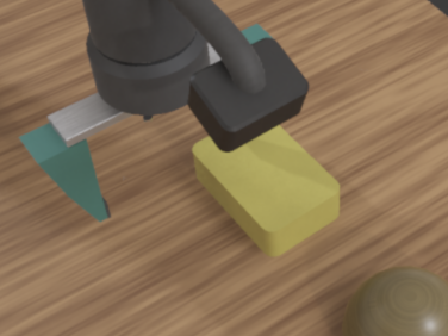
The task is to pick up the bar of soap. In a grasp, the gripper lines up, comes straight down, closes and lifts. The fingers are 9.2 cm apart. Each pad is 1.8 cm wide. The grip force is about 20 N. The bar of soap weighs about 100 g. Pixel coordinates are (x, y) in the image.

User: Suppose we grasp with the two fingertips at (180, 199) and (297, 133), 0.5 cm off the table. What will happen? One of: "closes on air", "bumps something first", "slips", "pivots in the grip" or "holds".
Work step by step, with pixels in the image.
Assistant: Way in: clear.
The fingers overlap it by 2.0 cm from their tips.
Width at the pads: 5.6 cm
Once gripped, the pads press on it head-on.
Weight: about 100 g
Center of mass: (265, 180), 2.6 cm horizontally from the middle of where it's gripped
The pads can hold that.
Answer: holds
